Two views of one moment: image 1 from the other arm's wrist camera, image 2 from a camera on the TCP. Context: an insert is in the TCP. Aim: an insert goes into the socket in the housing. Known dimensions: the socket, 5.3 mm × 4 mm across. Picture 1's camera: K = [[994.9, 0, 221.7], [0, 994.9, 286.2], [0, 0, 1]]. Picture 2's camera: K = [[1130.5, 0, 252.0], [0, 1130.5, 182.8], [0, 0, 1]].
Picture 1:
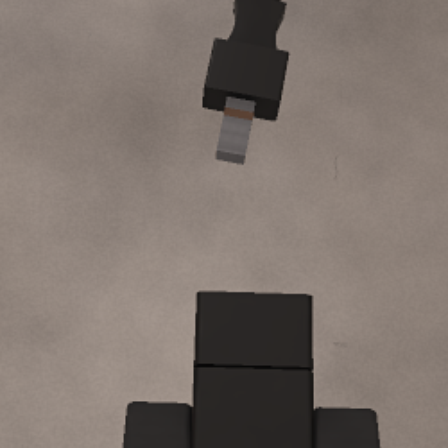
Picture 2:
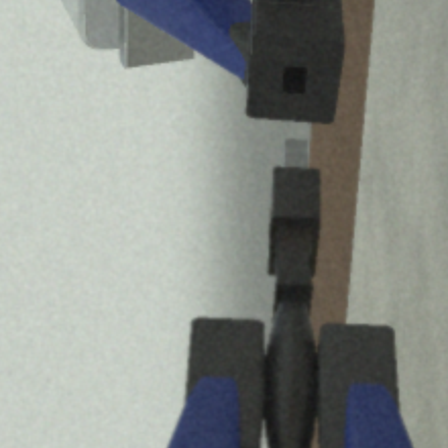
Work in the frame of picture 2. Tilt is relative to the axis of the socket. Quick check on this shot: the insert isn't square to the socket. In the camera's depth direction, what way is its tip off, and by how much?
Toward the camera, 8.5°
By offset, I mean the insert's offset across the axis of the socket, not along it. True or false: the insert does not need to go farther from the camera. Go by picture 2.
False
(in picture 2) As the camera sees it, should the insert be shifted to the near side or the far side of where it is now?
the far side
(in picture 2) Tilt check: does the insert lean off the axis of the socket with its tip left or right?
right
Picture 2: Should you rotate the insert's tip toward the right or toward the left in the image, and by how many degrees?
Toward the left, 1.5°
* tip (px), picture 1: (230, 157)
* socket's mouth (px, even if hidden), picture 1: (252, 310)
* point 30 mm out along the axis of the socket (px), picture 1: (255, 135)
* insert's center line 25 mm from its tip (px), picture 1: (255, 27)
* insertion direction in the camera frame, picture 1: [-0.03, 0.93, -0.36]
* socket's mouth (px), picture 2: (294, 80)
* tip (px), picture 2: (295, 149)
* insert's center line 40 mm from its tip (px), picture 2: (290, 375)
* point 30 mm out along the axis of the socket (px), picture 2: (296, 189)
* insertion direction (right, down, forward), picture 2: [0.02, -0.61, 0.79]
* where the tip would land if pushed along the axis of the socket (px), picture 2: (294, 59)
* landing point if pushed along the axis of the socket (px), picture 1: (226, 308)
